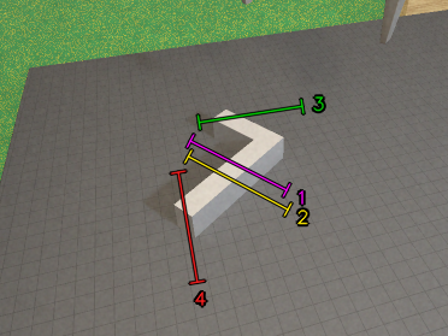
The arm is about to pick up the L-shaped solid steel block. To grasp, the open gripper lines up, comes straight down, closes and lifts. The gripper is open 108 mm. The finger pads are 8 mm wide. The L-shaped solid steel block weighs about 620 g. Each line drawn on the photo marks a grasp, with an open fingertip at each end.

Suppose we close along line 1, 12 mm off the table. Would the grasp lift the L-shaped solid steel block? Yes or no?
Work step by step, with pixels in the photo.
Open fingertips: (190, 141) and (286, 190)
Way in: clear.
The fingers overlap it by 13 mm from their tips.
Width at the pads: 19 mm
Once gripped, the pads press on it head-on.
Weight: about 620 g
Center of mass: (236, 163), 11 mm horizontally from the middle of where it's gripped
The pads can hold that.
Answer: Yes
